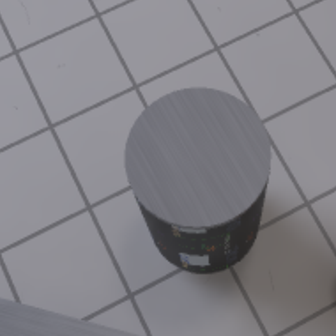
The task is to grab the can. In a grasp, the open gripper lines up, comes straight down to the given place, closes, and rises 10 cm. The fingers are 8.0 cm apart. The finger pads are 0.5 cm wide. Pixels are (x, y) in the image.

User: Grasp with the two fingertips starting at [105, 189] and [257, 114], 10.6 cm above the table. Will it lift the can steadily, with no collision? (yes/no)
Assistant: yes
